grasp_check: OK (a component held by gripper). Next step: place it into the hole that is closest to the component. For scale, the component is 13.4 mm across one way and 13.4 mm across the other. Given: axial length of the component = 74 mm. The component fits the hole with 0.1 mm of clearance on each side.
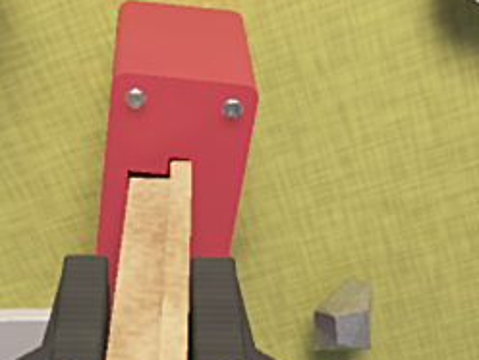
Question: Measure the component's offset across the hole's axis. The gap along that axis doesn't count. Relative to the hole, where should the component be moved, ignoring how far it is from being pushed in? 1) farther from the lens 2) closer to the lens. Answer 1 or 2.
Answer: 1
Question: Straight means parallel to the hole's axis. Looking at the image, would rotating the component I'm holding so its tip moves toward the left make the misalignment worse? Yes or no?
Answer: No
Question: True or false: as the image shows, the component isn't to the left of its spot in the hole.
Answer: True
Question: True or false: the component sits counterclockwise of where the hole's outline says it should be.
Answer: True.
